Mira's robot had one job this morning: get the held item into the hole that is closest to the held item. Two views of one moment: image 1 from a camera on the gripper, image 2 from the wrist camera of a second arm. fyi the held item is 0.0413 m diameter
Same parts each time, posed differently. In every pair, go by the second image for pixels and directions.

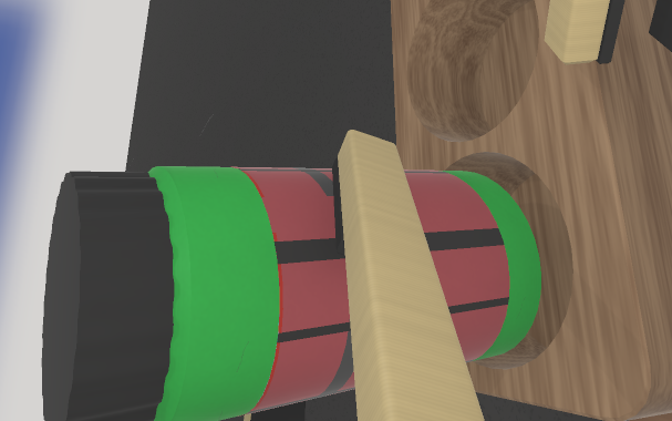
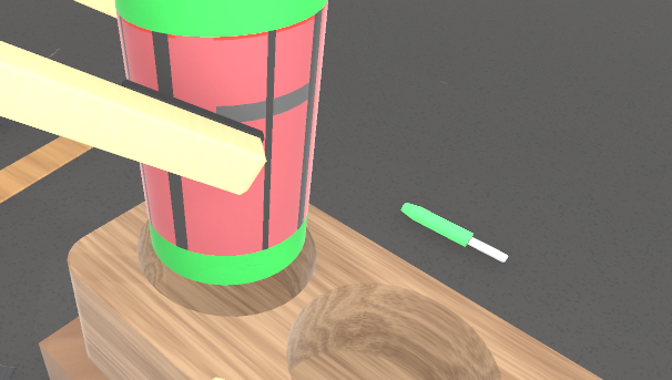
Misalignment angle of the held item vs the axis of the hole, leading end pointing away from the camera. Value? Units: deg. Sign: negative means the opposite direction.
-3

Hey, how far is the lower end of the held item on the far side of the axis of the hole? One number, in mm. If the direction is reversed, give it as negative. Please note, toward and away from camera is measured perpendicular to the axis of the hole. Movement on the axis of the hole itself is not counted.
1.9

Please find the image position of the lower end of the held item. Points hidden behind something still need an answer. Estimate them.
[228, 235]

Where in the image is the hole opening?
[226, 245]

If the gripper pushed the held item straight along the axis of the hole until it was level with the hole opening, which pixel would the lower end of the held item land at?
[227, 241]

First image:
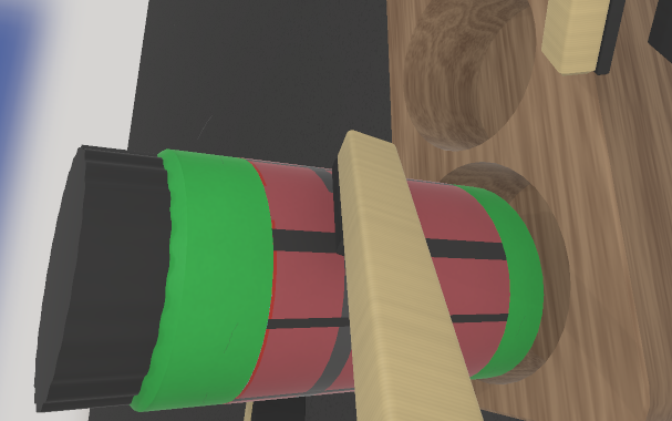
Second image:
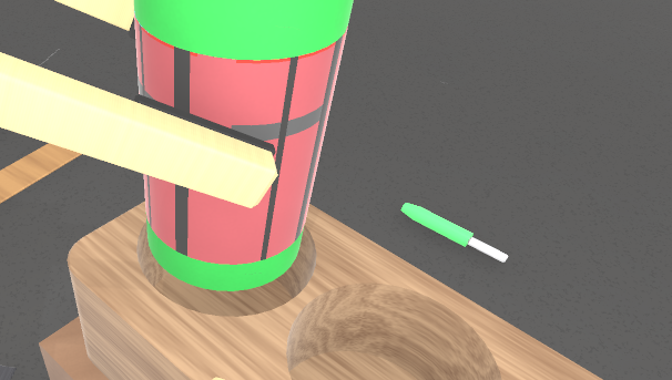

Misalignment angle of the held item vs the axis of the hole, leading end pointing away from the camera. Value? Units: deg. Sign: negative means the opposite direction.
0

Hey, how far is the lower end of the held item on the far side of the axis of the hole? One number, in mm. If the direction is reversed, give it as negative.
2.4

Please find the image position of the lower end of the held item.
[223, 238]

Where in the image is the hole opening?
[226, 245]

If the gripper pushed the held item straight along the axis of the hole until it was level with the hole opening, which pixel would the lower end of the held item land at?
[223, 239]

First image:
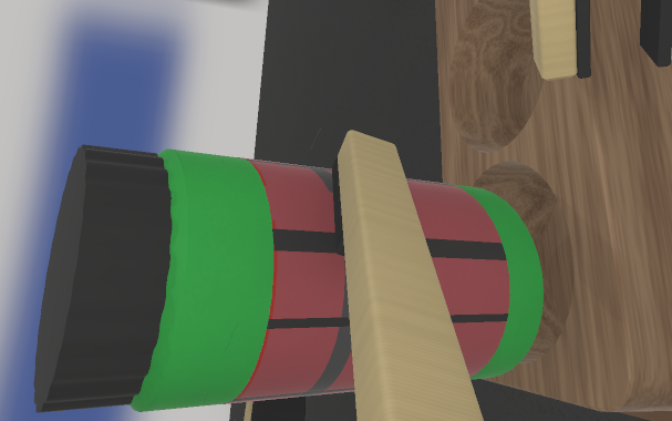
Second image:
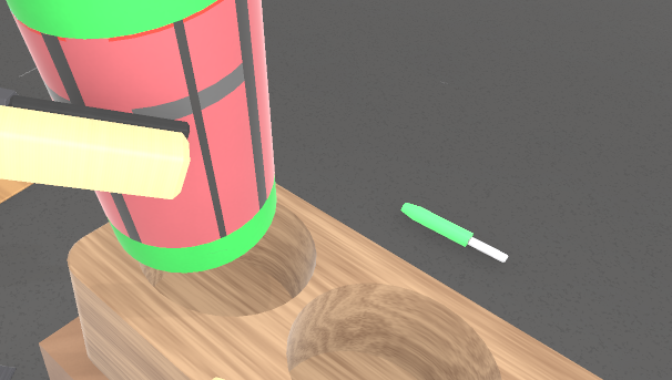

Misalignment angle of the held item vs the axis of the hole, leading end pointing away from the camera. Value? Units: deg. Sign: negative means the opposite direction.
9

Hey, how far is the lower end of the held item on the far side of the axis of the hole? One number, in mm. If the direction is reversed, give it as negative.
-1.4

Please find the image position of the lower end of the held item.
[194, 209]

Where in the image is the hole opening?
[226, 245]

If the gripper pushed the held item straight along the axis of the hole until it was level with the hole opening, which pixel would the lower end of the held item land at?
[193, 247]

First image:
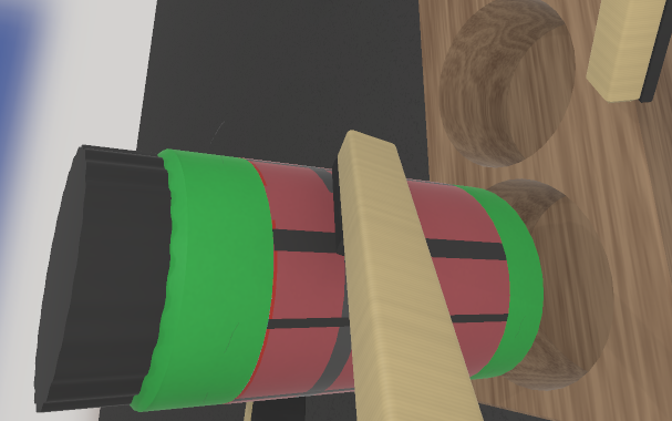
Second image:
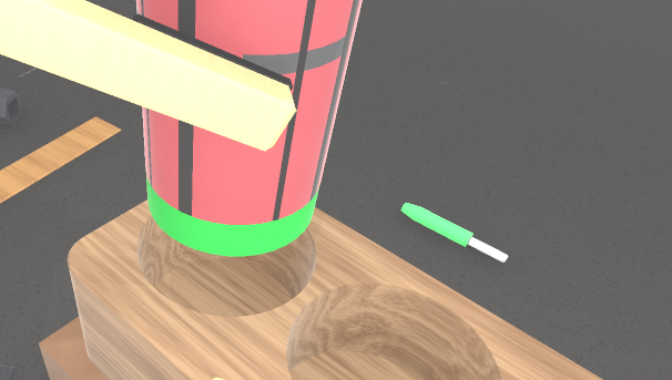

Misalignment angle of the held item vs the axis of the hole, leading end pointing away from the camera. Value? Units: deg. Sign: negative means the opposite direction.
0

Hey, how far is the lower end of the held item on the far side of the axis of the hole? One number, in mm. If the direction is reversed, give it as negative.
0.0

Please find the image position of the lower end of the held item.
[230, 203]

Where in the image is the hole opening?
[226, 245]

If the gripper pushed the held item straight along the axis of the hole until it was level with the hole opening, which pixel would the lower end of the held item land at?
[226, 245]

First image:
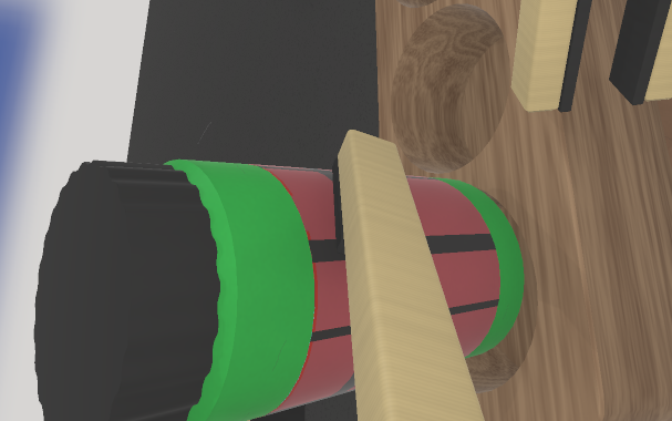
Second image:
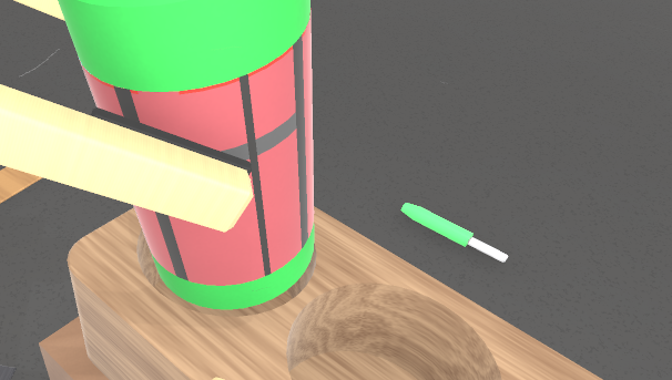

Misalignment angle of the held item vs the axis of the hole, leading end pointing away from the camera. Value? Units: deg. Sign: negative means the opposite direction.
5

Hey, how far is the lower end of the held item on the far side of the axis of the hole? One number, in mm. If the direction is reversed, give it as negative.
-4.6

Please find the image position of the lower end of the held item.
[233, 248]

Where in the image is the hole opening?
[226, 245]

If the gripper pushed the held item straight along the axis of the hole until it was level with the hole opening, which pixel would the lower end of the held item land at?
[232, 258]

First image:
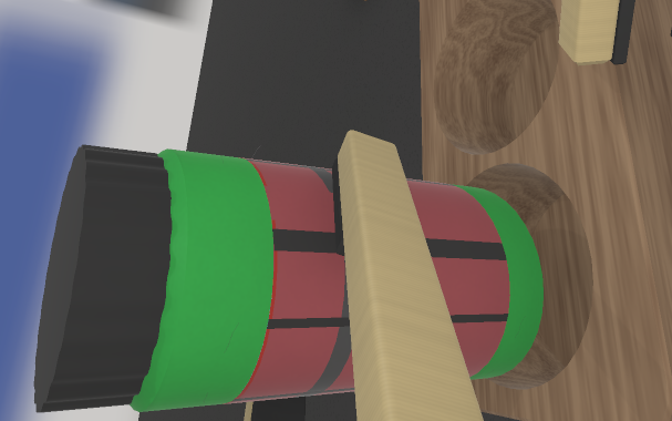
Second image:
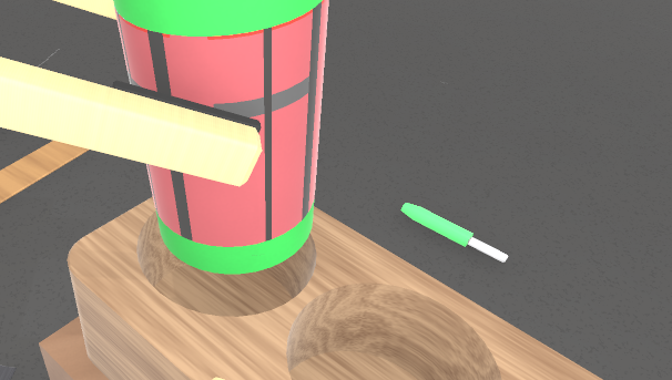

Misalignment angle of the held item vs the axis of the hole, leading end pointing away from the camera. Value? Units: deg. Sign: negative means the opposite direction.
1

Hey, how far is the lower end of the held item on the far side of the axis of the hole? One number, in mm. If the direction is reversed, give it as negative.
5.3

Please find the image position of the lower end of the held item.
[235, 222]

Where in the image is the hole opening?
[226, 245]

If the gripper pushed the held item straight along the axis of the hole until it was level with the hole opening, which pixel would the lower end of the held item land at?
[234, 233]
